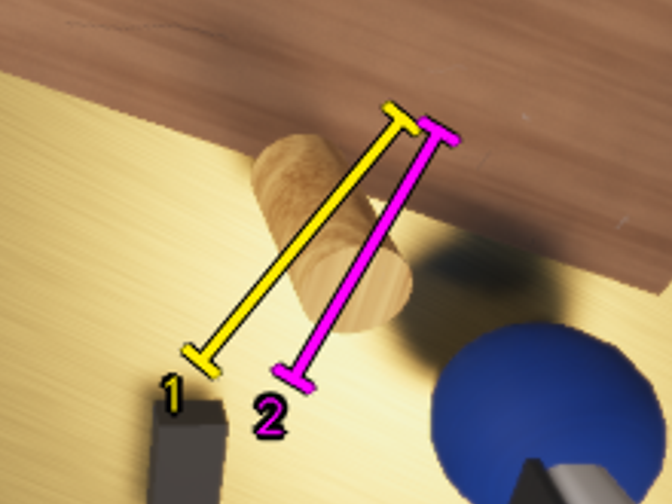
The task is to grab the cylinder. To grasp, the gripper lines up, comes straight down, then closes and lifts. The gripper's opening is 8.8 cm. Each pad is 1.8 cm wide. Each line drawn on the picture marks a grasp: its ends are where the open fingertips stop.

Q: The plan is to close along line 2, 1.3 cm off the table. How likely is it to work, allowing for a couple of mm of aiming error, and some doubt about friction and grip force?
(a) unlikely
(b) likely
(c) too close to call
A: a
